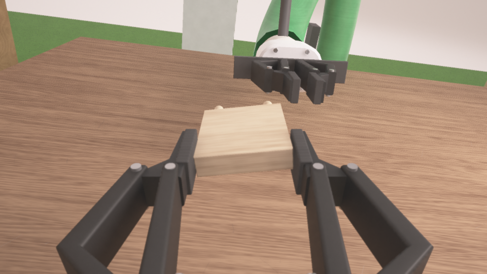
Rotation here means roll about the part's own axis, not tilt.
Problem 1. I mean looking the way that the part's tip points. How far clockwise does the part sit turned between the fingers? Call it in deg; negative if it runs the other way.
-6

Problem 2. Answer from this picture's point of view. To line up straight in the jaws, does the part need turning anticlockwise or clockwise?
Clockwise

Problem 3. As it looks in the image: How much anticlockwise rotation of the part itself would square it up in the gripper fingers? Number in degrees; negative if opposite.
-6
